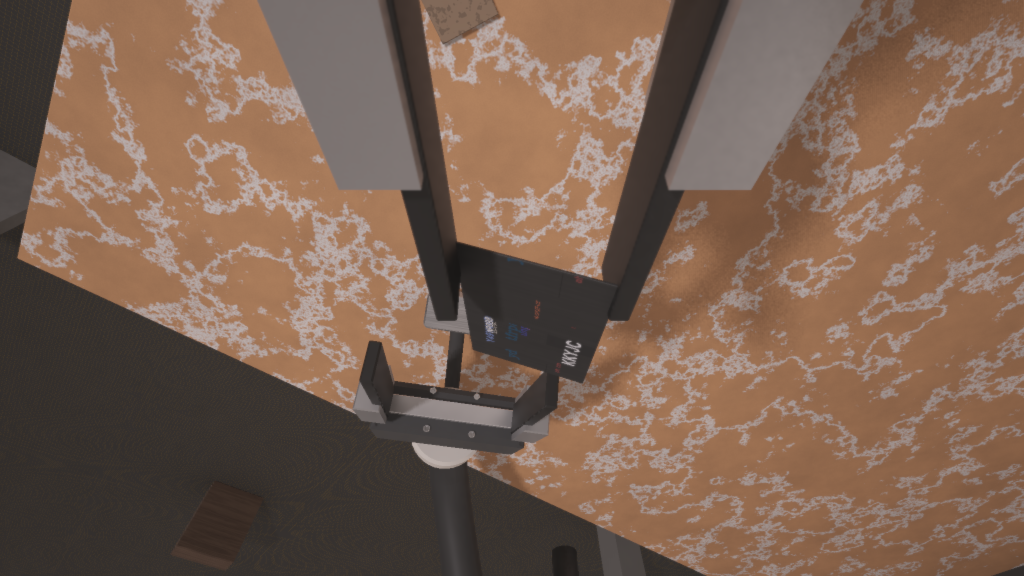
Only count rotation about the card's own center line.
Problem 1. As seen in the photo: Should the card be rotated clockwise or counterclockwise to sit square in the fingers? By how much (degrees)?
Counterclockwise, 18.1 degrees
